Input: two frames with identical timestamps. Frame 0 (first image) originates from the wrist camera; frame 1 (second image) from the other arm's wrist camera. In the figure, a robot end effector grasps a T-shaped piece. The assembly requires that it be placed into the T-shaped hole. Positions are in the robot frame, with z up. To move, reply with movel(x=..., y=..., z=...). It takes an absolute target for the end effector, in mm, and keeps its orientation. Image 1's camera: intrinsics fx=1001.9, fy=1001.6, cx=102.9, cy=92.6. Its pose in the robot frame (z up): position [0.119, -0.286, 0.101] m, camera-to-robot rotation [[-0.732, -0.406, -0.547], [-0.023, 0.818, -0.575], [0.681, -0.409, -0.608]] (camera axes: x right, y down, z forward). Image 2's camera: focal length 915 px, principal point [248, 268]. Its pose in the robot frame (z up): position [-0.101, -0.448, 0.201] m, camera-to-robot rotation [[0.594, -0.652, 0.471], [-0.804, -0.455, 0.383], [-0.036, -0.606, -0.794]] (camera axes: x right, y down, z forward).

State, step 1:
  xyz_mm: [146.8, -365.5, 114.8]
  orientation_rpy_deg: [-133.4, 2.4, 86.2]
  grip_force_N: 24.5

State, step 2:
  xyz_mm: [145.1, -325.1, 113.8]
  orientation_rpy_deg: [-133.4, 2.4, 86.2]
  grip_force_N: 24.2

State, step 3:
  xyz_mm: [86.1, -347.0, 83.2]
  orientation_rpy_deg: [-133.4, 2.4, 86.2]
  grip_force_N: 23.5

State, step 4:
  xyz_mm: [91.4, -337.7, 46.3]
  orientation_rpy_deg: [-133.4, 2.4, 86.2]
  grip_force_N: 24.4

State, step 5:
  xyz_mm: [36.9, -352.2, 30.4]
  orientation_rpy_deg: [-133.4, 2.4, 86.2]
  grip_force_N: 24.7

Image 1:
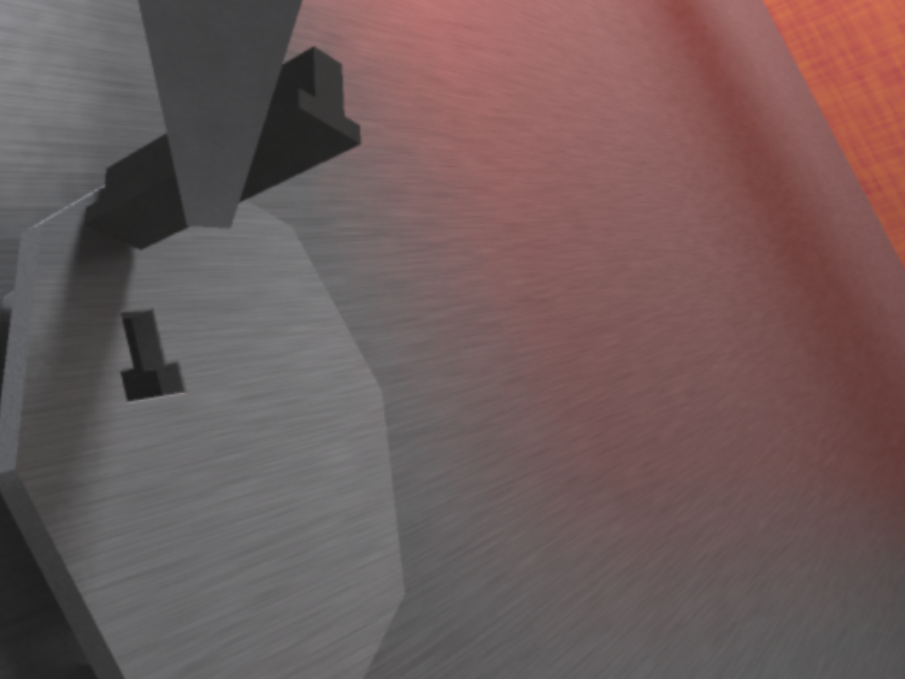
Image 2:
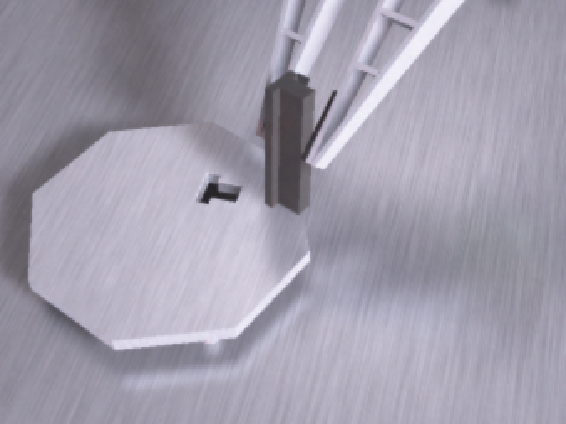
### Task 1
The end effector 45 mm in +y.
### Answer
movel(x=36.9, y=-307.2, z=30.4)
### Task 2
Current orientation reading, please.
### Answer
[-133.4, 2.4, 86.2]
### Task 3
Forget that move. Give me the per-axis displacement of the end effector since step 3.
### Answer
[-49.2, -5.2, -52.8]
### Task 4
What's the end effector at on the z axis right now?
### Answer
30.4 mm
